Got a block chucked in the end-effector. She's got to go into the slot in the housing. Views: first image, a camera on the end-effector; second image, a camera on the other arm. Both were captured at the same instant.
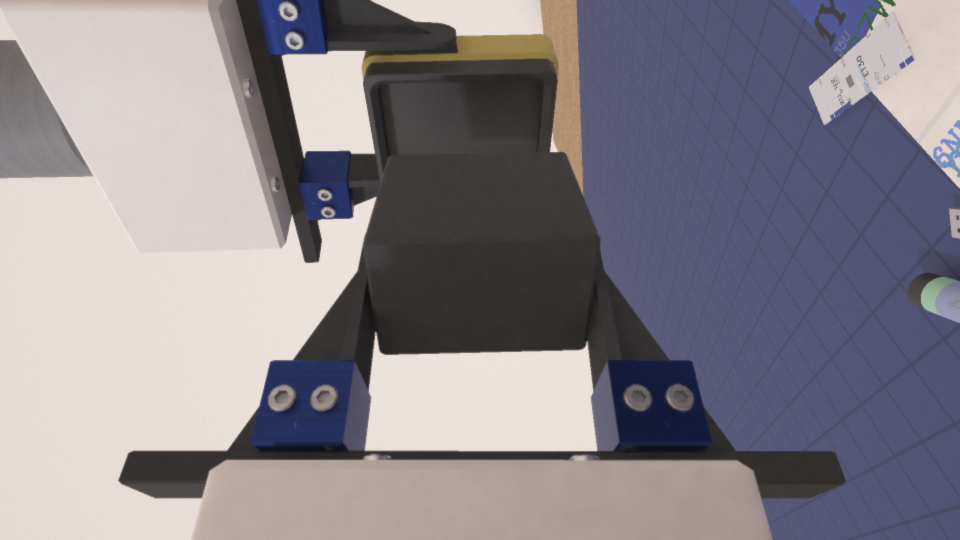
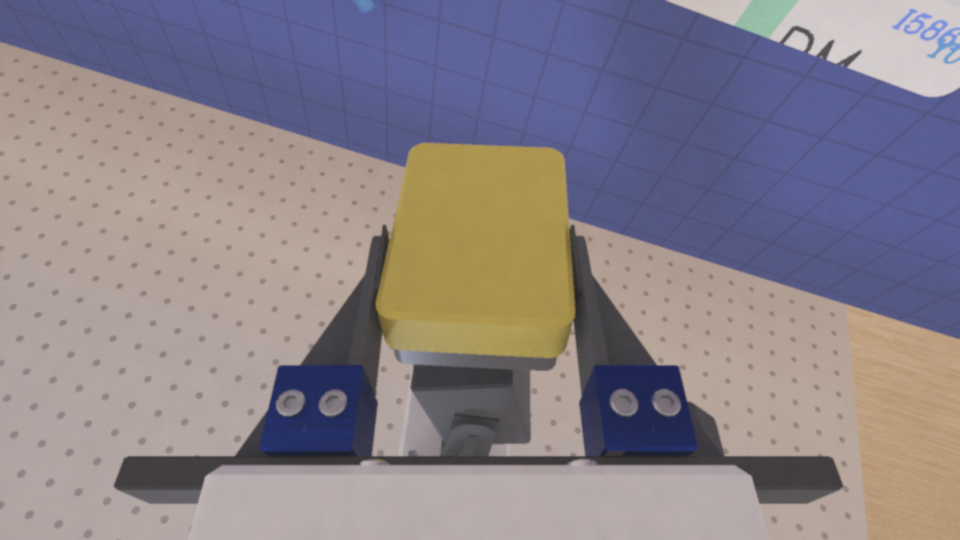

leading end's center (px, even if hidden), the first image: [478, 204]
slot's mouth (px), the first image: [462, 134]
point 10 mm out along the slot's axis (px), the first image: [462, 152]
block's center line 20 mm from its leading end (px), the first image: [479, 241]
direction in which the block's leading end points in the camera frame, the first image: [-0.02, -0.56, 0.82]
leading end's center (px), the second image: [465, 320]
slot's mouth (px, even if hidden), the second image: [480, 277]
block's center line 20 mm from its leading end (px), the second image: [477, 351]
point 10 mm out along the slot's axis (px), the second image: [480, 298]
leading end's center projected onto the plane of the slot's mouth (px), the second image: [463, 265]
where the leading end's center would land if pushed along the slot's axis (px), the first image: [475, 148]
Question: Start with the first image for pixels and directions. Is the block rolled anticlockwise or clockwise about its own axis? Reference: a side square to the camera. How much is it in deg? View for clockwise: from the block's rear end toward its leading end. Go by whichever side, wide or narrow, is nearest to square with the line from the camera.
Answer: clockwise, 1.6°
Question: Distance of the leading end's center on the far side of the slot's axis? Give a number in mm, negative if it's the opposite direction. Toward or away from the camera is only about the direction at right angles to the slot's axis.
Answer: 5.1
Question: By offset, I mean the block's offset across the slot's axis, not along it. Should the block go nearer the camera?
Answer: Yes
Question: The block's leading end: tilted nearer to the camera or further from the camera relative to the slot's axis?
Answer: further
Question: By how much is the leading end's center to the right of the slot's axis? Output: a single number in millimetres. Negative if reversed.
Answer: 4.0
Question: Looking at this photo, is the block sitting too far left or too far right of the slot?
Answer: It's sitting too far right.
